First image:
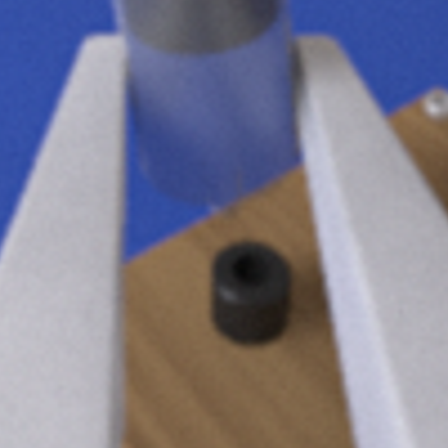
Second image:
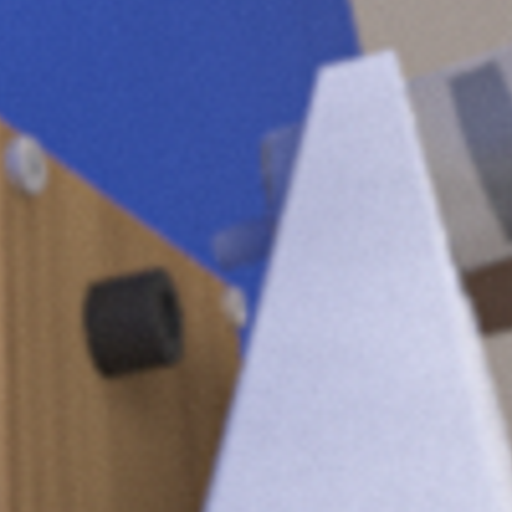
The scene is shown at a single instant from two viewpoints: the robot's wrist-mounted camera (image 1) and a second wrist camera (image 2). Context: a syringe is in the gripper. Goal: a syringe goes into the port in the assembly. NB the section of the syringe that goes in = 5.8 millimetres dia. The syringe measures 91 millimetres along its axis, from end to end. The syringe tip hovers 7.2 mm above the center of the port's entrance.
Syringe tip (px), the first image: (226, 207)
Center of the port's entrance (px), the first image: (251, 269)
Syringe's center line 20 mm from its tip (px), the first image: (213, 100)
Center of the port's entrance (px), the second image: (170, 315)
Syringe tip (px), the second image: (219, 253)
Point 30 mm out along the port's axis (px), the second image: (399, 264)
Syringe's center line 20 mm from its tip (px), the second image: (363, 201)
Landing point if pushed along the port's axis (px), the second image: (165, 265)
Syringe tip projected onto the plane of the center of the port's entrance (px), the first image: (225, 242)
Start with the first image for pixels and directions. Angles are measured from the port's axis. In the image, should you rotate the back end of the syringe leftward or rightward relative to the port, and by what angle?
Rightward, 7°
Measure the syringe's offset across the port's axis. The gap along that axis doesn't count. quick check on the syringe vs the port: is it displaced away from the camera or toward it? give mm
away from the camera, 5 mm
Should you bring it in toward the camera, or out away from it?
In toward the camera
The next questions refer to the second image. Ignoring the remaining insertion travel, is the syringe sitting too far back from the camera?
Yes.
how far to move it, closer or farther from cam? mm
closer, 2 mm
